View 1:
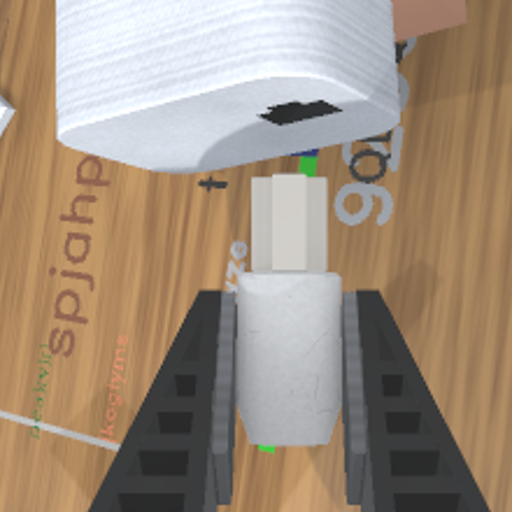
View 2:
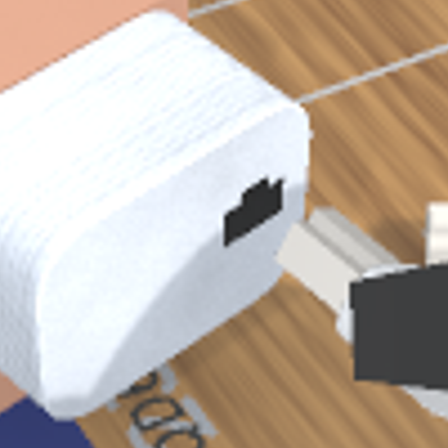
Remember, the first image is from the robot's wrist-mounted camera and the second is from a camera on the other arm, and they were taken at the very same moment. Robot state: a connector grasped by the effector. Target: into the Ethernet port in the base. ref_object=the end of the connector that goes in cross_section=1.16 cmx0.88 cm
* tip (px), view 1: (289, 180)
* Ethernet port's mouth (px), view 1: (300, 113)
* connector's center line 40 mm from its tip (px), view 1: (289, 440)
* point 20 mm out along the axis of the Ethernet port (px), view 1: (306, 234)
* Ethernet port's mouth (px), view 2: (253, 212)
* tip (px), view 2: (307, 239)
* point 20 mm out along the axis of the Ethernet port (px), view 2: (347, 284)
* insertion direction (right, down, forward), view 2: [-0.70, -0.59, 0.41]
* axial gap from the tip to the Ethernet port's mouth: 0.0118 m
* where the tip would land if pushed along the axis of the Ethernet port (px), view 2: (251, 197)
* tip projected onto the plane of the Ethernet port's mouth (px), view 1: (285, 108)
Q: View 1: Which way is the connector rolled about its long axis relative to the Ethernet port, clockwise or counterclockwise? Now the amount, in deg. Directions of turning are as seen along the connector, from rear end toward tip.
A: clockwise, 31.8°
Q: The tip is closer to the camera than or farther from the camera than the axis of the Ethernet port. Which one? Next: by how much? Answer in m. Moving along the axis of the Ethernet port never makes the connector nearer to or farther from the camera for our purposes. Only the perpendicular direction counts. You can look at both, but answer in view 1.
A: closer, 0.0027 m
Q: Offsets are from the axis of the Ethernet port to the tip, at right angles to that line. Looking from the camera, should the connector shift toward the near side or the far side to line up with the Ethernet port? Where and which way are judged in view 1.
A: Far side
